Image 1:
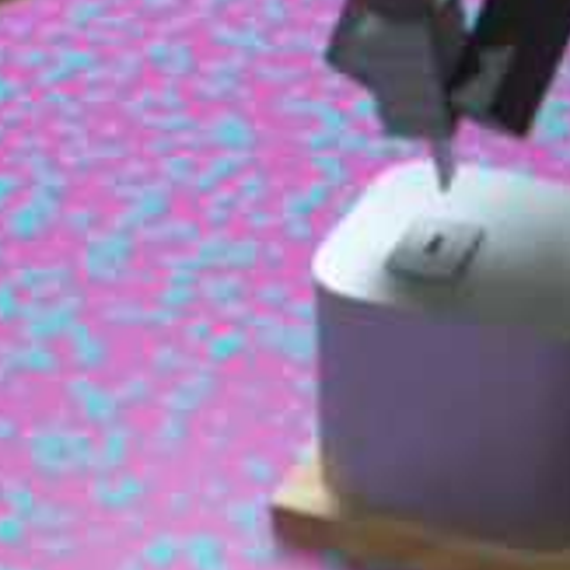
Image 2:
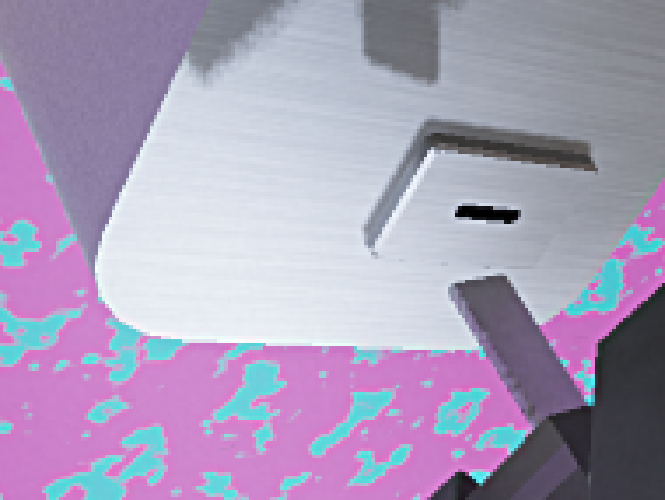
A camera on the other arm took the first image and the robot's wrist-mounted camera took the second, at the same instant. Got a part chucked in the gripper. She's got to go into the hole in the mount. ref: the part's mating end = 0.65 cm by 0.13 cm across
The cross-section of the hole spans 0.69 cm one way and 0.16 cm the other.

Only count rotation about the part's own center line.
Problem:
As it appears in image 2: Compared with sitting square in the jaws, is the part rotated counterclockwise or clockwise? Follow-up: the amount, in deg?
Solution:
18 degrees counterclockwise
